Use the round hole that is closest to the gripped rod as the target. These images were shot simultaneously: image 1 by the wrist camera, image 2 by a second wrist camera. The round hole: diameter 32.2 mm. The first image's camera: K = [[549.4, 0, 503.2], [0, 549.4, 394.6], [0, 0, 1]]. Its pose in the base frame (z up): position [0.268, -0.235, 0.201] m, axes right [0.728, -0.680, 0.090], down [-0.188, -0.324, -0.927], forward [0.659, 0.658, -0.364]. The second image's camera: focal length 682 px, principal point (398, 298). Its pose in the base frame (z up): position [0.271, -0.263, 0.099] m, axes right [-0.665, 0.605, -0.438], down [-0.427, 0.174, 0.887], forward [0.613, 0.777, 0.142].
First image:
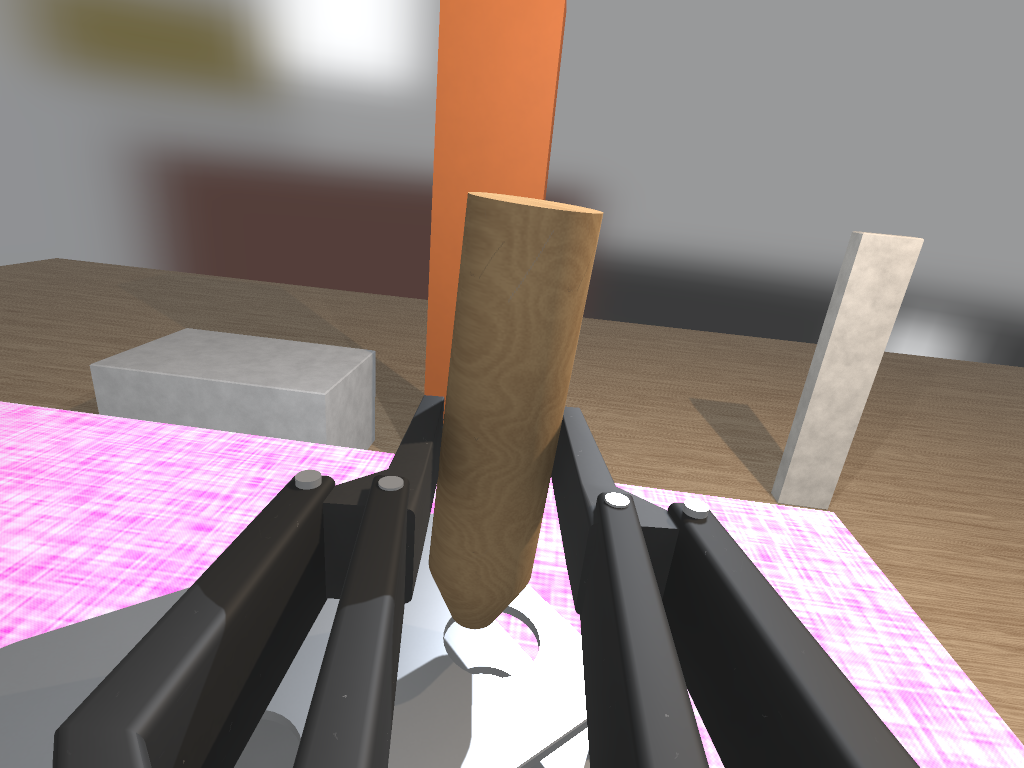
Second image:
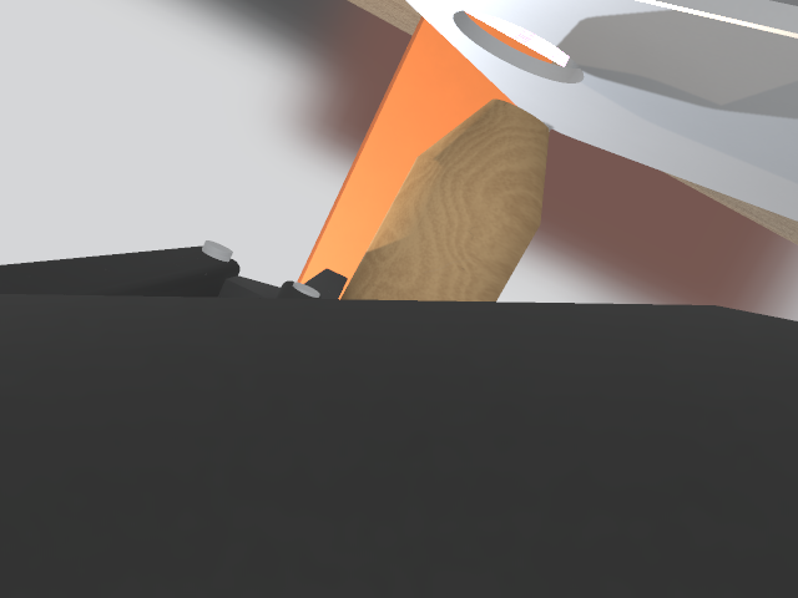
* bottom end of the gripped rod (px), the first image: (473, 611)
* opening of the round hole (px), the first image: (491, 637)
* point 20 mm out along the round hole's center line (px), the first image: (496, 589)
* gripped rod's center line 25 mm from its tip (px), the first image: (483, 547)
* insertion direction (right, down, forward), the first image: [-0.09, 0.93, 0.36]
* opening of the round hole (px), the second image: (517, 48)
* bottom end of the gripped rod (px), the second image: (520, 115)
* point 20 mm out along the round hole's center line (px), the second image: (476, 131)
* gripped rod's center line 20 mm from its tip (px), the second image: (475, 195)
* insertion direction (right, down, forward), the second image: [0.44, -0.89, -0.14]
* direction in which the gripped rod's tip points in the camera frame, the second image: [0.48, -0.87, -0.12]
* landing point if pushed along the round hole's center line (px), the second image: (547, 60)
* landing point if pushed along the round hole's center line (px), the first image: (470, 642)
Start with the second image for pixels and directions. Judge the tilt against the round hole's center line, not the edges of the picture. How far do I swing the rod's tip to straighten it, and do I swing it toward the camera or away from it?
2°, toward the camera
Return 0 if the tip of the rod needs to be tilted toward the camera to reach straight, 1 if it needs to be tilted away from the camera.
0
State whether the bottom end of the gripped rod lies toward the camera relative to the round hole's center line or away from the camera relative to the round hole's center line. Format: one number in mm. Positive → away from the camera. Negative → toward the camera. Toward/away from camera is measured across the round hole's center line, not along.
-2
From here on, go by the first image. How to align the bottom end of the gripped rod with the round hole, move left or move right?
right
